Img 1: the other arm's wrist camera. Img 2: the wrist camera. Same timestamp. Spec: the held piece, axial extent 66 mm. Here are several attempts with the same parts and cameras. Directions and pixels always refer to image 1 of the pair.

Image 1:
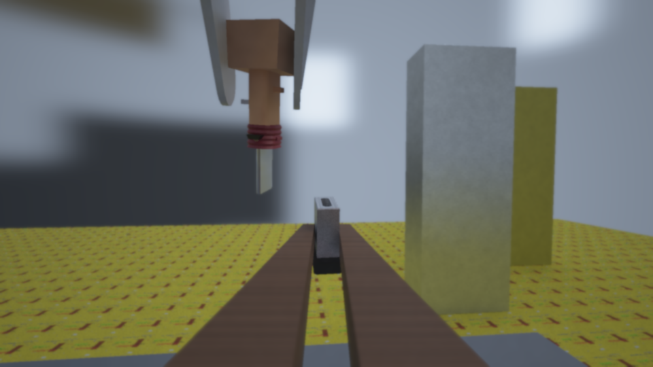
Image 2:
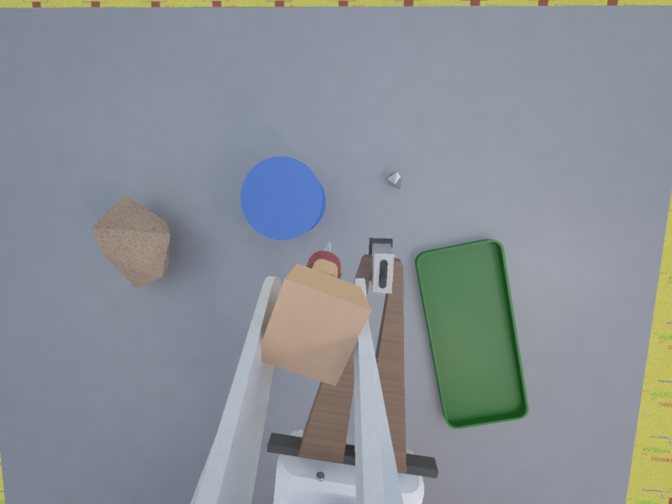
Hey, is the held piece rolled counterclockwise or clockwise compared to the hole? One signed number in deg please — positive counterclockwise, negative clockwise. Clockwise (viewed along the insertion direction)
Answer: -20

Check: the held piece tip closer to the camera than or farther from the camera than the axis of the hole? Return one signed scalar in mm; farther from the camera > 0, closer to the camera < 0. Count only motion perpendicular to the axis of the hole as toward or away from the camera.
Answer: 10.1

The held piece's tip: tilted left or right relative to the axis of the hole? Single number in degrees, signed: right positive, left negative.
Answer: -3

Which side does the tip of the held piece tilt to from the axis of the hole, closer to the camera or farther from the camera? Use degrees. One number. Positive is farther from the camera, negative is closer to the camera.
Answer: 3
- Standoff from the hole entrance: 3.3 mm

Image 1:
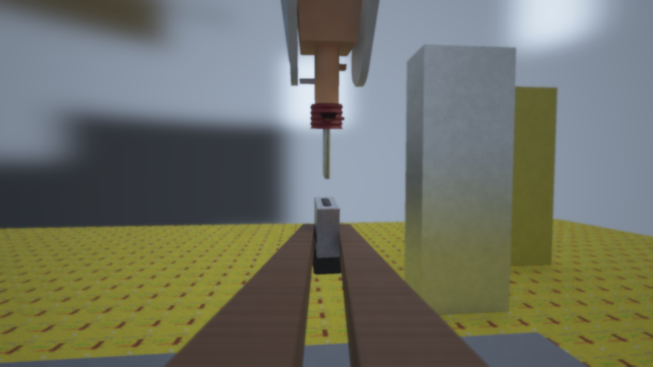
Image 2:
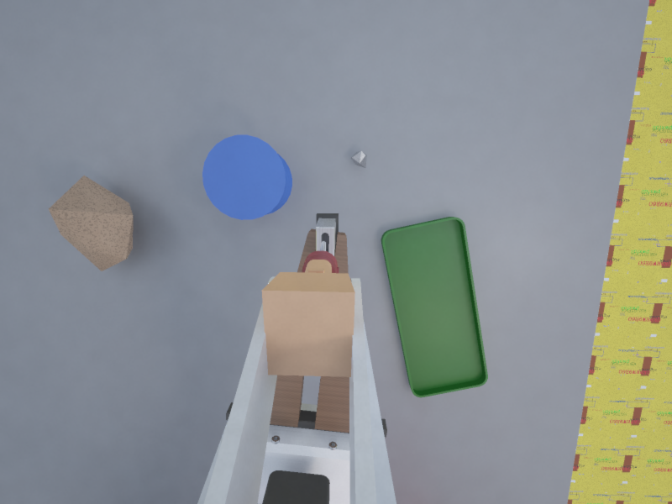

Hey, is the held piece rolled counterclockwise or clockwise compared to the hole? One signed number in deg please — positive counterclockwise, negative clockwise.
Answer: 0

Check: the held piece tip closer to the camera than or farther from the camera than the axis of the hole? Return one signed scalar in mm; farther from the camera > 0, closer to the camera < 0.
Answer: 0.0

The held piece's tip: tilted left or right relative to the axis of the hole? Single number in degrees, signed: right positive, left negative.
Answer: 0

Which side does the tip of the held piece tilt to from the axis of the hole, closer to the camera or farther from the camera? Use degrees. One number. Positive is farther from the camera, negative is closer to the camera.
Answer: 0
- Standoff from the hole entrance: 11.0 mm

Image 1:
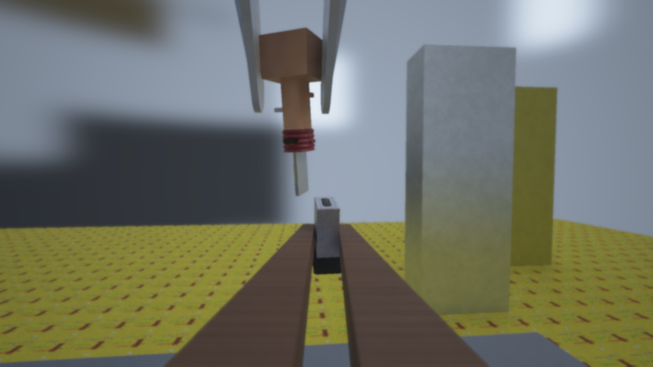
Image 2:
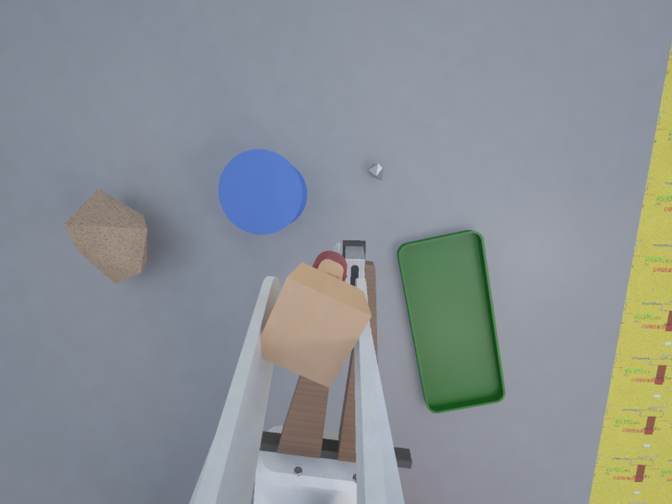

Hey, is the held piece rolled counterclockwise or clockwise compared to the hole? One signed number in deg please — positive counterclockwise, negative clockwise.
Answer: -24

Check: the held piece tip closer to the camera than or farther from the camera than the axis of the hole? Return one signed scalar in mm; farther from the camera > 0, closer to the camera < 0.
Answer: 12.0

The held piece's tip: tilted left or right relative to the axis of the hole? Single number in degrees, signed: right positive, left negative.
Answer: 3

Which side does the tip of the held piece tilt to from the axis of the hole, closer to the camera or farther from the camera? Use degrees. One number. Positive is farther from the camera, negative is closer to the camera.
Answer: 0
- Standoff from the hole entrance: 1.2 mm

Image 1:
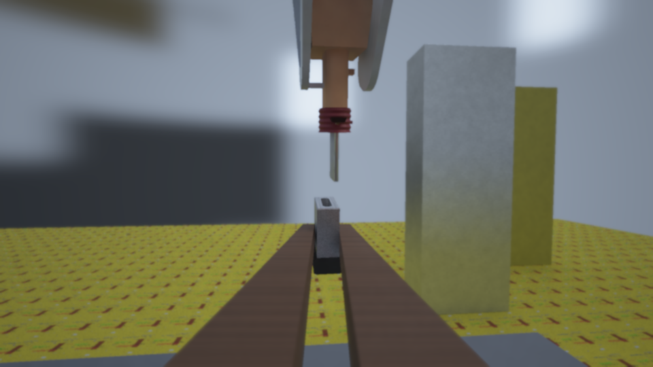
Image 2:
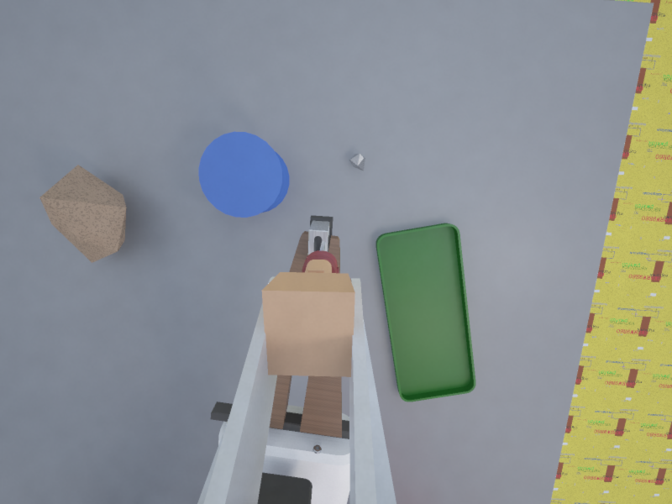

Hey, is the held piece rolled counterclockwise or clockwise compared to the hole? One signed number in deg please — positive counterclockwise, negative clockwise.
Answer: 3

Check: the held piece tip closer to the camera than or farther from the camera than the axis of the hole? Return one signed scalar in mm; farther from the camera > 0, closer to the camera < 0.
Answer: 1.8

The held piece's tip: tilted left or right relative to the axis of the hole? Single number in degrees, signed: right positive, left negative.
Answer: 0

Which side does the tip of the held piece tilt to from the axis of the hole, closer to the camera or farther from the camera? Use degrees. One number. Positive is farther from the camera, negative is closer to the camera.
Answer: 0
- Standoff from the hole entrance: 9.6 mm

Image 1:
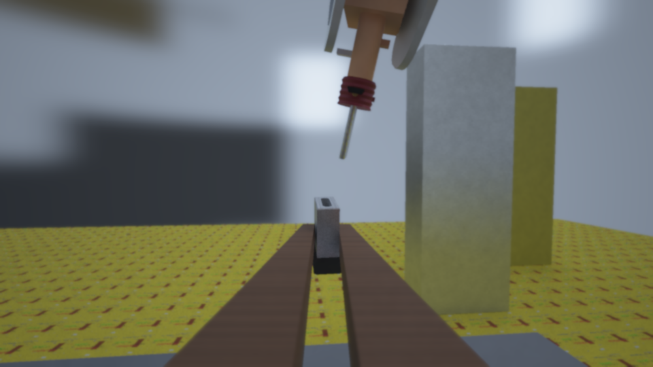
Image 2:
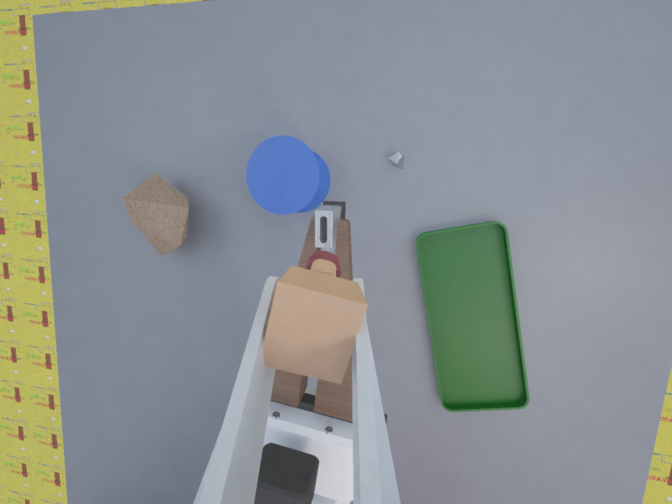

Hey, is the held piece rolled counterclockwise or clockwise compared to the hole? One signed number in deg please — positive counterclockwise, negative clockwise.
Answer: -14

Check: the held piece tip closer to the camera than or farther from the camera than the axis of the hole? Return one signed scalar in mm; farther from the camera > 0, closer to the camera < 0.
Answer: -5.9

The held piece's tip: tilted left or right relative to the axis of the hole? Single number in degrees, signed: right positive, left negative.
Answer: -12

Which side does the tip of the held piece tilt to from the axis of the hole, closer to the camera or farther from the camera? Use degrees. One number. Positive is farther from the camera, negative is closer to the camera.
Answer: 0
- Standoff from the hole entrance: 19.6 mm

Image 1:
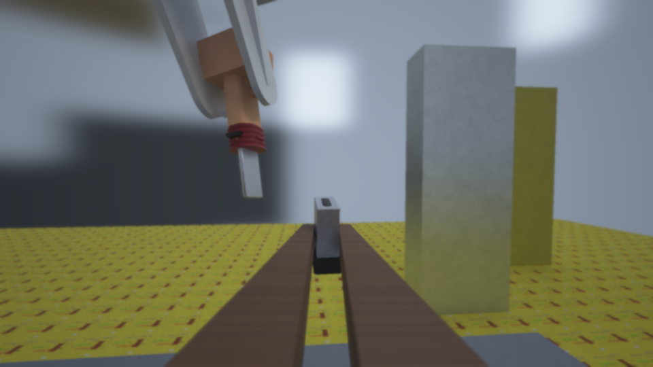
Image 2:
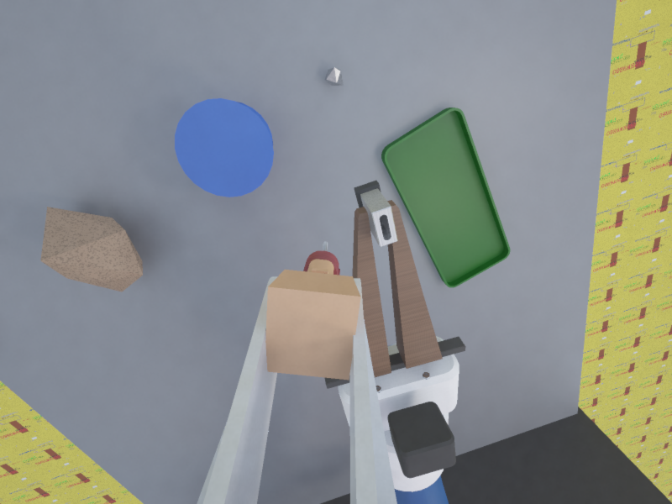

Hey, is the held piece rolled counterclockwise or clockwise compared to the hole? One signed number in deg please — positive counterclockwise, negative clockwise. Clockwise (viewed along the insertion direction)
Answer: -23

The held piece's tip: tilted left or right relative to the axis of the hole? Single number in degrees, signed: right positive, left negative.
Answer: 6

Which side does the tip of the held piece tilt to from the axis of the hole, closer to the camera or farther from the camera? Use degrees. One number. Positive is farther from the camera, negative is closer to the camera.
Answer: -19
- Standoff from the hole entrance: 3.1 mm
